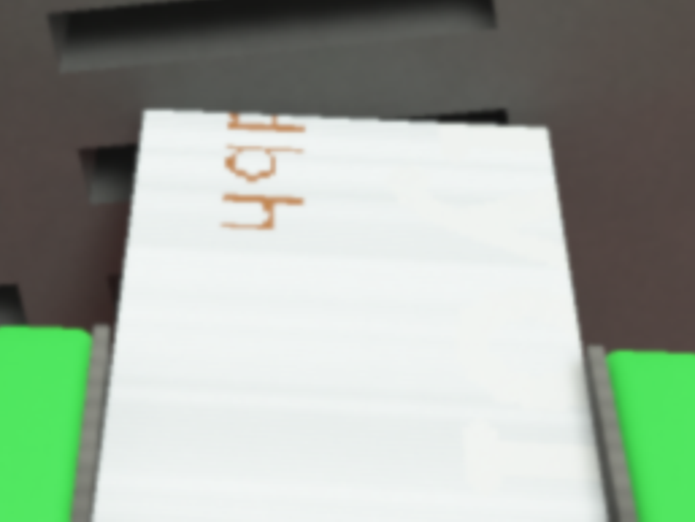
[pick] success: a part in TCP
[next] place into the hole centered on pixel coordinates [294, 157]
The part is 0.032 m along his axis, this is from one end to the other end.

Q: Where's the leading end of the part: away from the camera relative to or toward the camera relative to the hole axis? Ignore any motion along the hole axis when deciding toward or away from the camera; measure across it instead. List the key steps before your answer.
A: Leading end at [343, 130], hole at [294, 157]
Gap along the axis ≈ 0.4 mm
Pushed straight in, it lands at [343, 126]
Its miss has a component of 30.2 px toward the camera
Scale that way ≈ 13.14 px/mm
Offset = 30.2 / 13.14 = 2.3 mm
So: Toward

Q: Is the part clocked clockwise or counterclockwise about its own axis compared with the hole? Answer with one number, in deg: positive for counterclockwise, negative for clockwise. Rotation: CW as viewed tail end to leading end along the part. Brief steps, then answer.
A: Across its leading end, its midline runs from [145, 121] to [544, 140]
Matched to the hole, that would run from [148, 146] to [544, 114]
So it's rolled about 9° clockwise
So: -9

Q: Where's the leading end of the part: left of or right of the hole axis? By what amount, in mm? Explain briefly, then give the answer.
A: Leading end at [343, 130], hole at [294, 157]
Gap along the axis ≈ 0.4 mm
Pushed straight in, it lands at [343, 126]
Its miss has a component of 50.1 px right
Scale that way ≈ 16.48 px/mm
Offset = 50.1 / 16.48 = 3.0 mm
So: Right, 3.0 mm

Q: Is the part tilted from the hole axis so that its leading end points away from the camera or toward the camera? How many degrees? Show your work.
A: If it were straight, the part would be seen about 40° from end-on
It's seen about 41° from end-on
Its tail end leans 41 - 40 = 1° away from the camera, so its leading end points toward the camera
So: Toward, 1 deg
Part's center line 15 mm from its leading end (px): [346, 324]
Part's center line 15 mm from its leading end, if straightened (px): [351, 321]
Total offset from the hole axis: 3.8 mm
